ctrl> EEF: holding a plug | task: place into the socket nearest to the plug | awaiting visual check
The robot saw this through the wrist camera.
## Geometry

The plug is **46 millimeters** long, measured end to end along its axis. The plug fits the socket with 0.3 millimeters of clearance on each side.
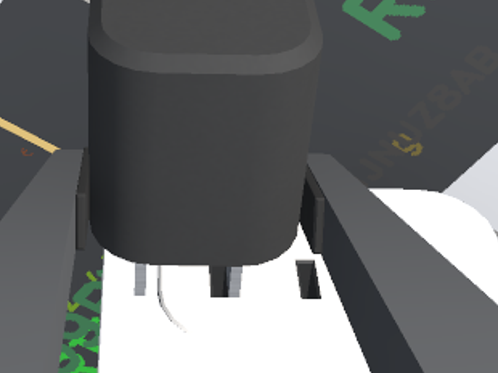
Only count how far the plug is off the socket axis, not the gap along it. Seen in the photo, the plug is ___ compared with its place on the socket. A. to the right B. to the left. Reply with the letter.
B
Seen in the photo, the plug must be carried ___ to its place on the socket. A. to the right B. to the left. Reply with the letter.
A
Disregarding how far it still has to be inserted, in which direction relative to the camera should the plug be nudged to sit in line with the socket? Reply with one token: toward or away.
away
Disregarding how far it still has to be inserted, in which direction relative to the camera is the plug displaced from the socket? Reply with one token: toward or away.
toward
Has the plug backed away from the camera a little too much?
No
